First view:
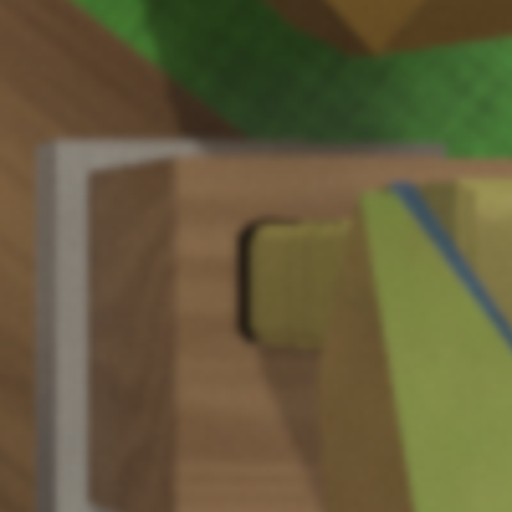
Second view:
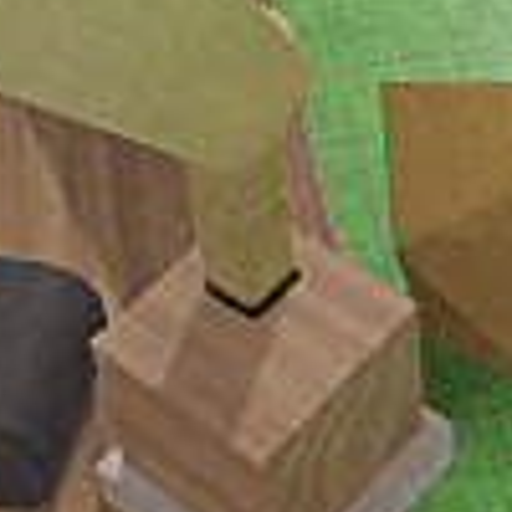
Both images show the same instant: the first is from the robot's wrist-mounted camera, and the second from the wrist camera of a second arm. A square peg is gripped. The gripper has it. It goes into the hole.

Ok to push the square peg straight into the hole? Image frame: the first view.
Yes. It's lined up and straight, so push it straight in.
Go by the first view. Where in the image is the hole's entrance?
(302, 285)
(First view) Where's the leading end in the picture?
(311, 285)
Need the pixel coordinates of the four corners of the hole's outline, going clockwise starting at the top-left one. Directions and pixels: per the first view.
(239, 222), (364, 223), (364, 347), (239, 346)
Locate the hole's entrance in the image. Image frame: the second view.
(251, 279)
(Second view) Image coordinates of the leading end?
(249, 269)
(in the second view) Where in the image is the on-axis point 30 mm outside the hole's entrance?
(231, 153)
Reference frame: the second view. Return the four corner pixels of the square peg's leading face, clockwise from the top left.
(199, 274), (247, 230), (299, 263), (251, 309)
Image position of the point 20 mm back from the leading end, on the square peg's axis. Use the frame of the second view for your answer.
(236, 186)
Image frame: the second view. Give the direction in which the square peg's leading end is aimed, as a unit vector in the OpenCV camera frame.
[0.03, 0.71, 0.71]
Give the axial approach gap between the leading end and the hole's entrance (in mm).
3 mm
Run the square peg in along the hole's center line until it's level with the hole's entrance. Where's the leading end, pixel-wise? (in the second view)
(251, 279)
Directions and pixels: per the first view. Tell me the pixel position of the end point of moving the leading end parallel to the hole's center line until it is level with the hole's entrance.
(302, 285)
